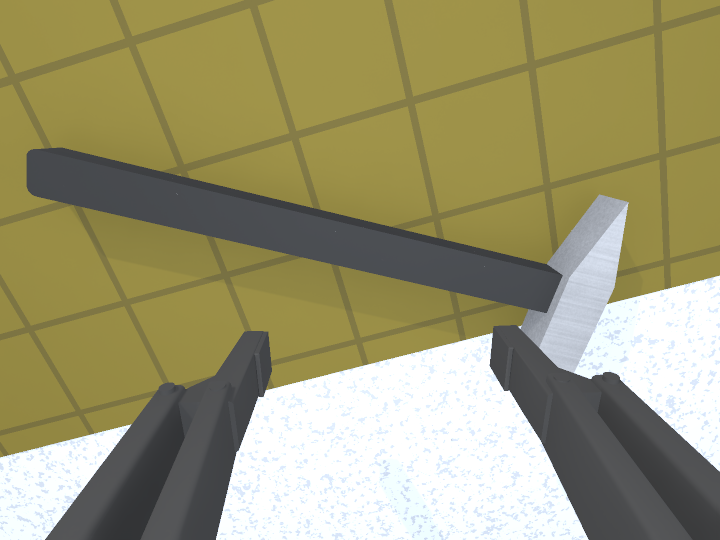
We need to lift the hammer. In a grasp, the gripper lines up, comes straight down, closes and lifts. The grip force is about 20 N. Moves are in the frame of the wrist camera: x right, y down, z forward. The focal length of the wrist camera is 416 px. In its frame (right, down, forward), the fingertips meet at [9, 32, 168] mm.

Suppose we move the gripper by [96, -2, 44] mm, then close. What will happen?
It's held firmly, and lifts cleanly.

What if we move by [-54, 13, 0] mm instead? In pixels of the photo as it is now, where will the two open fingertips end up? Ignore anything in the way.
[136, 383] and [358, 377]

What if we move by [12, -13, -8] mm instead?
[298, 322] and [529, 317]

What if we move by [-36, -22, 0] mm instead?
[180, 296] and [402, 291]

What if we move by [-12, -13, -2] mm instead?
[238, 319] and [462, 314]
